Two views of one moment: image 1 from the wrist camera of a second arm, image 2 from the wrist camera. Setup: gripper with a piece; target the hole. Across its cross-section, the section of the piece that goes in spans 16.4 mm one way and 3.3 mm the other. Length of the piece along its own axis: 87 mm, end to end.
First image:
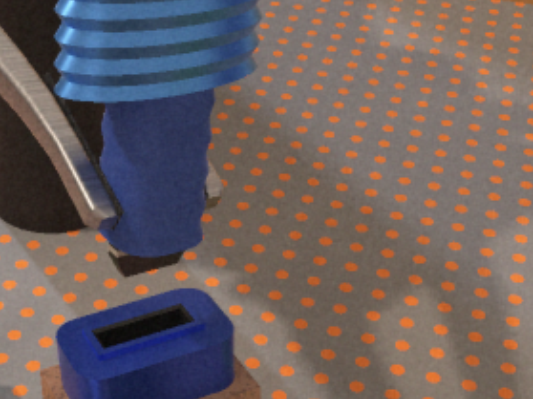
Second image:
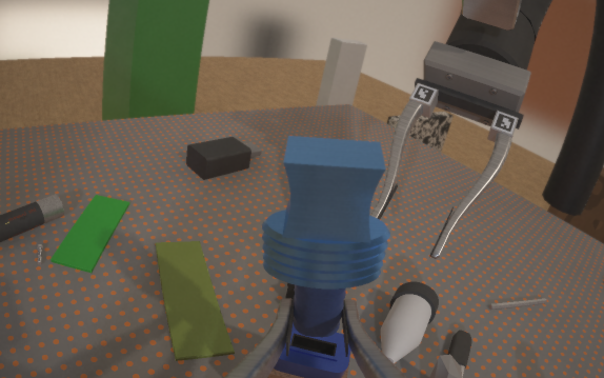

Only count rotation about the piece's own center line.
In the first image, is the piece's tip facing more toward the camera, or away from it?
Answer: away
